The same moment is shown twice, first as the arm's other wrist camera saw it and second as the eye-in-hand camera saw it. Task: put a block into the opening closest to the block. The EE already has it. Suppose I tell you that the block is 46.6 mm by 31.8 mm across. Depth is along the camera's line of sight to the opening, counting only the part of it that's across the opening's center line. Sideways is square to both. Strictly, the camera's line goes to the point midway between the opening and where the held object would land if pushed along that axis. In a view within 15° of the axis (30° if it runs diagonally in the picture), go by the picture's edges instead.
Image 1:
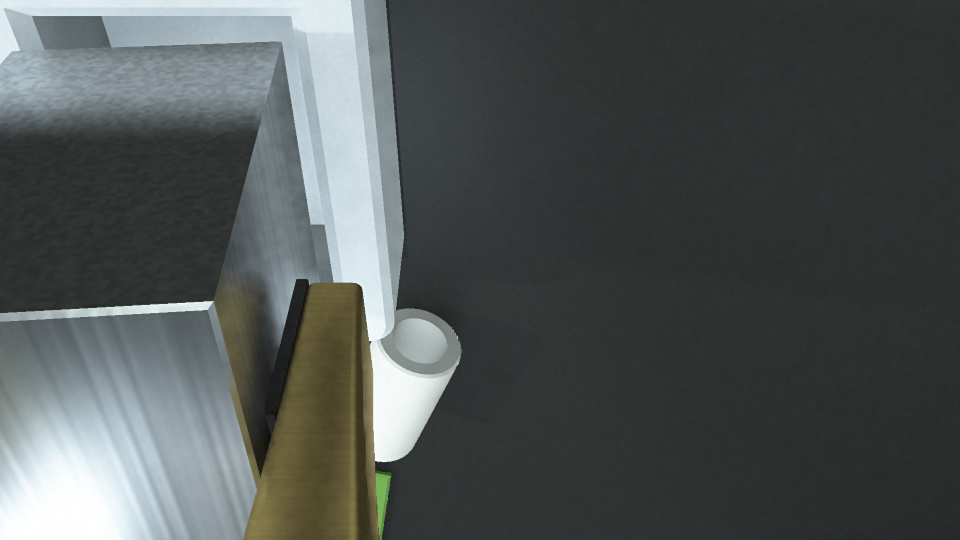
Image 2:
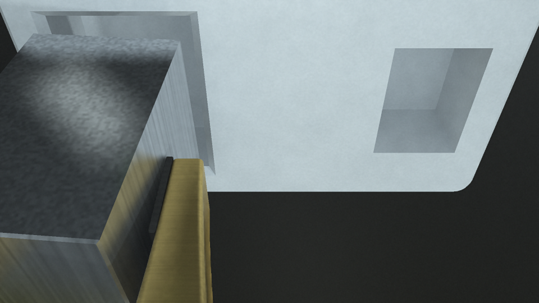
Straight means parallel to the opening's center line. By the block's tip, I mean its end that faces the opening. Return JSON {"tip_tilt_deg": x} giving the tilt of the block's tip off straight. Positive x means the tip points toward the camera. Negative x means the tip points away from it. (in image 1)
{"tip_tilt_deg": -5.3}
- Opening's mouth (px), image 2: [136, 105]
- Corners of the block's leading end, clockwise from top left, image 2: [37, 34], [178, 40], [202, 181], [95, 174]
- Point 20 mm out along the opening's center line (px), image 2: [117, 159]
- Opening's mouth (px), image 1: [200, 180]
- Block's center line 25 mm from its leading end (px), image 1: [150, 325]
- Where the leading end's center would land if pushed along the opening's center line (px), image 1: [201, 182]
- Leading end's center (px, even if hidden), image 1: [191, 205]
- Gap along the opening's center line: 6 mm

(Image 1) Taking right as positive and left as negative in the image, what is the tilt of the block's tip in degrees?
-2.6°

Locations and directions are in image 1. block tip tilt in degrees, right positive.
-2.6
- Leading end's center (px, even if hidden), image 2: [130, 117]
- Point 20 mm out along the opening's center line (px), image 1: [158, 272]

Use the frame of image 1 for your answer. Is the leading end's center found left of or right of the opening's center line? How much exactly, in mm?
0 mm

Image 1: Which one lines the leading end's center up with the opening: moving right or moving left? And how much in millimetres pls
0 mm
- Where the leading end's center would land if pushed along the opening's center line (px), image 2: [135, 104]
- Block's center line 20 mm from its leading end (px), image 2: [103, 178]

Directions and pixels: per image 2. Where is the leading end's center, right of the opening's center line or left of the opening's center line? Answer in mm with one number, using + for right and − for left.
0

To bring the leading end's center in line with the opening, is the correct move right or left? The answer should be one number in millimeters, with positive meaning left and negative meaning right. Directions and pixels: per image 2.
0
